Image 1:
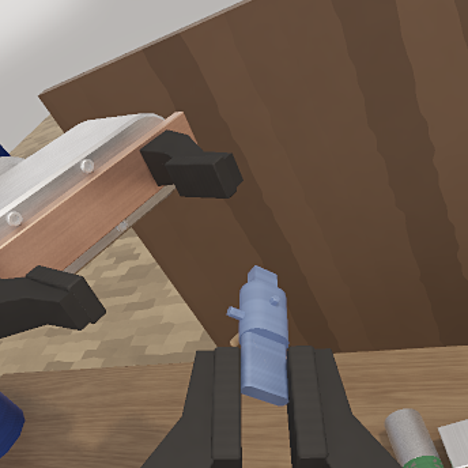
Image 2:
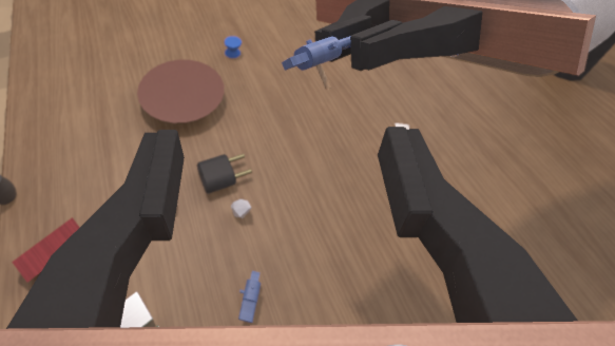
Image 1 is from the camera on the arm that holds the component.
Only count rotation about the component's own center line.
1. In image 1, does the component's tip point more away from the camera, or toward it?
Away

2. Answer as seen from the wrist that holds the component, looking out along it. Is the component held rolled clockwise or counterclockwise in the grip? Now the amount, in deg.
Clockwise, 31°

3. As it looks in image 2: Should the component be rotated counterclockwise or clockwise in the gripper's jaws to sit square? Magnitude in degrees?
Clockwise, 31°
